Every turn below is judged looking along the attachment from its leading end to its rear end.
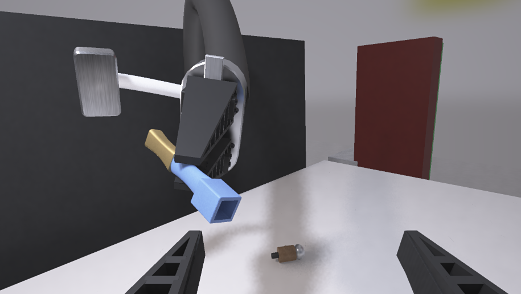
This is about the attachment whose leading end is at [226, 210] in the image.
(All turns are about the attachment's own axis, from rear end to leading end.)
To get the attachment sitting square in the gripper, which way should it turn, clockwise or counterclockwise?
Counterclockwise
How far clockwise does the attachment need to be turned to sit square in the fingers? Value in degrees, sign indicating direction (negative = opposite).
-20
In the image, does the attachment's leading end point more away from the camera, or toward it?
Toward
